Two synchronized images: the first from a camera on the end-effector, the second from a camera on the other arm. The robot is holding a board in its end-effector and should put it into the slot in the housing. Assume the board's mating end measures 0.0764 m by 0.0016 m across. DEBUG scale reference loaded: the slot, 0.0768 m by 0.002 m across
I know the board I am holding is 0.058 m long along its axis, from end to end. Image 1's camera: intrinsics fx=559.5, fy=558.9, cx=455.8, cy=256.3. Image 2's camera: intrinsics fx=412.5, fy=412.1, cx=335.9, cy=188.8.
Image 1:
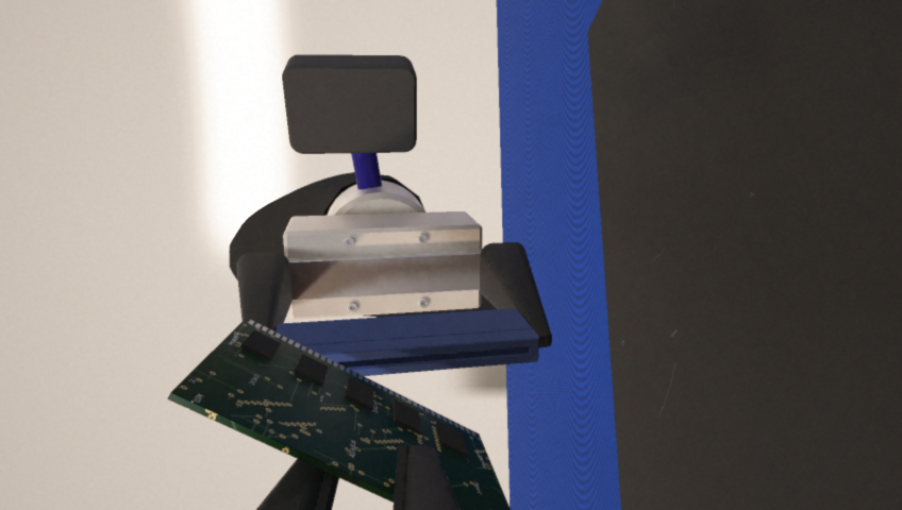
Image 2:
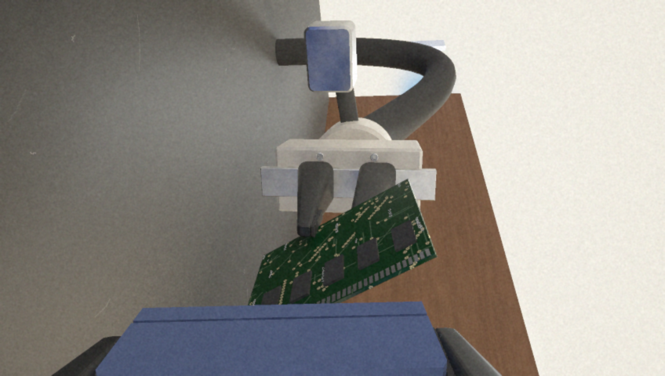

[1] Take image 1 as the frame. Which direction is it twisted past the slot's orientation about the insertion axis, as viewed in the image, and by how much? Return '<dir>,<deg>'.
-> clockwise,31.1
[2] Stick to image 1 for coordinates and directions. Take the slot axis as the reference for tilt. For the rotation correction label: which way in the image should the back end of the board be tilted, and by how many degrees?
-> Right, 1.8°
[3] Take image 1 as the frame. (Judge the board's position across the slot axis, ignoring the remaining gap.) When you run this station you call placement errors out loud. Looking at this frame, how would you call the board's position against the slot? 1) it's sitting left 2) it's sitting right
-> 1
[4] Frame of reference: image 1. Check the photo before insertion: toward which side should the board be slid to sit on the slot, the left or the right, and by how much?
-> The right, 14 mm
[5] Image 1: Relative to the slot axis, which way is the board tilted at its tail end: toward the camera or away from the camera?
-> Toward
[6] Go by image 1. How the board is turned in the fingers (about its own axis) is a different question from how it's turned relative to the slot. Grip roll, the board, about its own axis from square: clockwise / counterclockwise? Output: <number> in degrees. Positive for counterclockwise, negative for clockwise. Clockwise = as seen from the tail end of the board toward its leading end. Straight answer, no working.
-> -30.0
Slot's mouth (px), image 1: (410, 360)
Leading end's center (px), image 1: (366, 380)
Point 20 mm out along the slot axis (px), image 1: (418, 392)
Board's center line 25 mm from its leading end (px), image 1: (364, 414)
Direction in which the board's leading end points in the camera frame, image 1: [-0.14, -0.12, 0.98]
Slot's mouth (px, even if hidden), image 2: (284, 316)
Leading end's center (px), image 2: (328, 306)
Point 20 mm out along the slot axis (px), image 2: (289, 283)
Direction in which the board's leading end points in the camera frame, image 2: [-0.02, 0.41, -0.91]
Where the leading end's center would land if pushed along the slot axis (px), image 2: (329, 319)
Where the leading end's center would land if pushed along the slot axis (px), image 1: (365, 368)
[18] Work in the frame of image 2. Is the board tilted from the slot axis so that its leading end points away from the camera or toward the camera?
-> Away
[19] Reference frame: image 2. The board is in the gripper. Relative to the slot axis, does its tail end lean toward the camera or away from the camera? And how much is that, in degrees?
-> Toward, 8.6°
